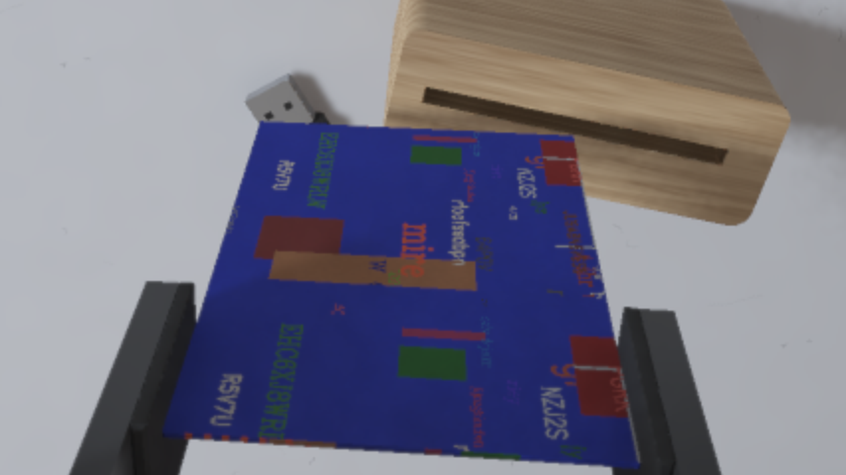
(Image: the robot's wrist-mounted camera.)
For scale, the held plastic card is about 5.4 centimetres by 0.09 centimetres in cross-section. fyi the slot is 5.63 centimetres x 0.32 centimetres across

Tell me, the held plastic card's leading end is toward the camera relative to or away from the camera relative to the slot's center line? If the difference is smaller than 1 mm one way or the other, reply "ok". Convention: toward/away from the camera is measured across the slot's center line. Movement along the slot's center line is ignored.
toward
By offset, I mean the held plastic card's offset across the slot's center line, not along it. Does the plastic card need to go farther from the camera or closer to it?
Farther from the camera, by 8.7 mm.
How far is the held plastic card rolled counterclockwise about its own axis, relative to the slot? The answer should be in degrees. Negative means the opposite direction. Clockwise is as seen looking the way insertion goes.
10
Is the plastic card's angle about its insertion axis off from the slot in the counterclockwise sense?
Yes.
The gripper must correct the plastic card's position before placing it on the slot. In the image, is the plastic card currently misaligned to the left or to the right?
To the left
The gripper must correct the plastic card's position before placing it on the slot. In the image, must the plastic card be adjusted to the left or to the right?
To the right
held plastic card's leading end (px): (415, 130)
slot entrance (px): (574, 126)
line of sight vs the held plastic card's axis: 25°
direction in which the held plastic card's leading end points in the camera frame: [0.09, -0.50, 0.86]
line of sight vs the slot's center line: 25°
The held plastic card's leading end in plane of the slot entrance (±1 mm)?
no
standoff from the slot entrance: 13.9 mm
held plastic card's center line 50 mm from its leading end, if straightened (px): (406, 282)
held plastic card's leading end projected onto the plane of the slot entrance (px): (417, 98)
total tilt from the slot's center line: 0°
